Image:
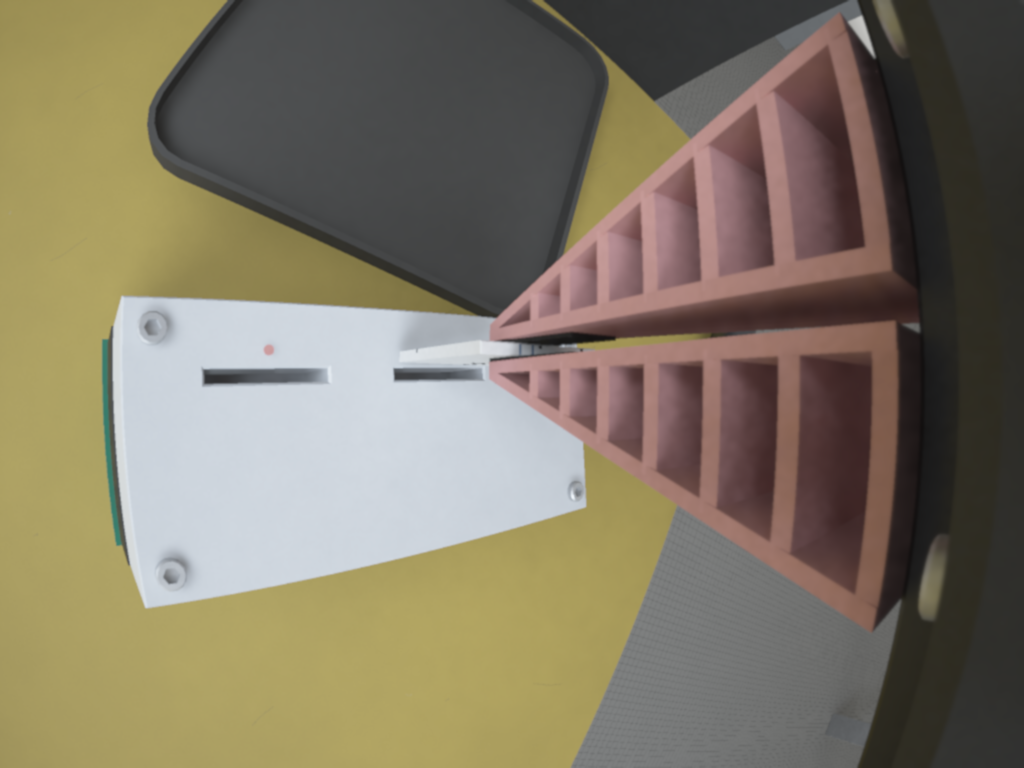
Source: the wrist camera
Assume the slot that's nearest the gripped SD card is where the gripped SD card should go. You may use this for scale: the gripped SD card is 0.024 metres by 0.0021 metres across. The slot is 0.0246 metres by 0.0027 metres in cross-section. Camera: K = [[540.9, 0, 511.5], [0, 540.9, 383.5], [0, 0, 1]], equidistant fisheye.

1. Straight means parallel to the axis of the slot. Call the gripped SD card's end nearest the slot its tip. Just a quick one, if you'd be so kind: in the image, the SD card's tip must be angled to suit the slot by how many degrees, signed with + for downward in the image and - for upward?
+2°

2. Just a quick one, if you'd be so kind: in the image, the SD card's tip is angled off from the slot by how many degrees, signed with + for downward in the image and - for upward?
-2°

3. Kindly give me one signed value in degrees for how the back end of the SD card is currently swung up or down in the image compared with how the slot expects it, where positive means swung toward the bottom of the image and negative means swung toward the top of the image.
+2°

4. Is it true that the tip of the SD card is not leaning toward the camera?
Yes

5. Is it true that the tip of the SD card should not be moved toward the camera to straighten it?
No

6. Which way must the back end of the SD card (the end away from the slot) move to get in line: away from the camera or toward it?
Away from the camera

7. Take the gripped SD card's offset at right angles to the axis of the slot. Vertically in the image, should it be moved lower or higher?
Lower

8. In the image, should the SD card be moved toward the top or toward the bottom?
Bottom

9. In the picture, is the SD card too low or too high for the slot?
It's too high in the picture.

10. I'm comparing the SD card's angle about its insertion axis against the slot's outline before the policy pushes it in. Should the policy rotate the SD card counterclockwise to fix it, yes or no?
Yes.

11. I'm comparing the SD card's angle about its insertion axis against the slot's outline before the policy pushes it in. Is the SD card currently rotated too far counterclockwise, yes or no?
No.

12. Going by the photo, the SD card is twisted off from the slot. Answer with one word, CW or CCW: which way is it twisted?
CW
